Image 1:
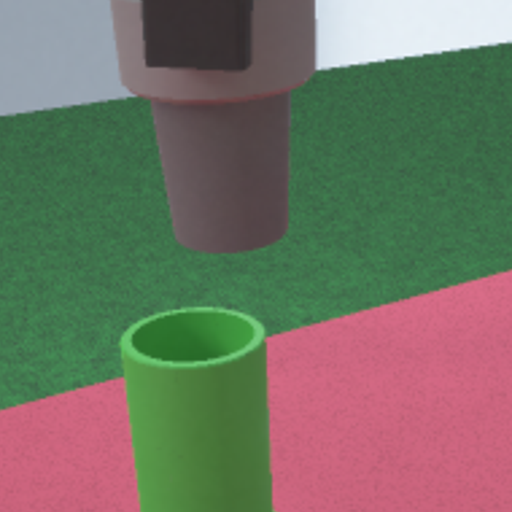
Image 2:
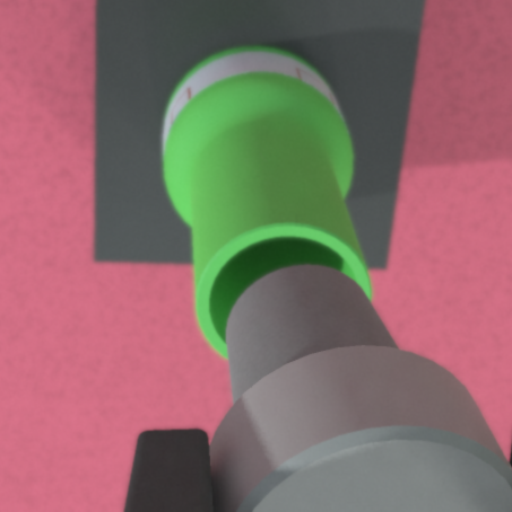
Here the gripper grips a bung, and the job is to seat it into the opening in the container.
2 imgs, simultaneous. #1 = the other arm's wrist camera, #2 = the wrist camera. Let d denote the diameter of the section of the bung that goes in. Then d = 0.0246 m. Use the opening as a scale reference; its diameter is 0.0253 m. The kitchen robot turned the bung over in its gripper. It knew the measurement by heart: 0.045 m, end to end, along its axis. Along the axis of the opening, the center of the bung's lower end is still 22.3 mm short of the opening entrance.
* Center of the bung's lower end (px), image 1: (231, 230)
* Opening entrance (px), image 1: (193, 335)
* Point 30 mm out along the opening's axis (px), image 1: (181, 190)
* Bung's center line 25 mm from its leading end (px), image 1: (220, 97)
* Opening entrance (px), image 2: (284, 302)
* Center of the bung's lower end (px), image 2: (300, 329)
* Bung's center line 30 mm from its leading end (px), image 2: (347, 468)
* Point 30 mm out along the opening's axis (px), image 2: (305, 414)
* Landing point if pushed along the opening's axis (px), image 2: (285, 254)
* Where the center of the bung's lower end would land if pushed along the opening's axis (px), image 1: (237, 336)
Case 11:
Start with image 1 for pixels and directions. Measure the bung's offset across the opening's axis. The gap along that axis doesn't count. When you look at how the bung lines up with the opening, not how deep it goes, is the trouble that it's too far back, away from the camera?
No
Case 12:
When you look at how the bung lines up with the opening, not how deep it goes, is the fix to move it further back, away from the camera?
Yes
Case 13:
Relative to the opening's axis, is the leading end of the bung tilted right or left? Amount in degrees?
Right, 1 deg
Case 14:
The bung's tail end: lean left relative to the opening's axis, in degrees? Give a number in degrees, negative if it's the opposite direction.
1
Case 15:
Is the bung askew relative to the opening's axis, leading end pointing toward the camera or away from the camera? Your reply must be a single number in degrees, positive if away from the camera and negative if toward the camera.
4
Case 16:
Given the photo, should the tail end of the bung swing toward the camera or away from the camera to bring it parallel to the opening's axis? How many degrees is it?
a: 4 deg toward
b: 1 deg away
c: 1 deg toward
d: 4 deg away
d
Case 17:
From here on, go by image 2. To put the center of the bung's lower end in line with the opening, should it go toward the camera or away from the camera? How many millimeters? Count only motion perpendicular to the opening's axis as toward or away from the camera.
Away, 9 mm
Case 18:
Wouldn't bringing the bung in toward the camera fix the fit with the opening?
No
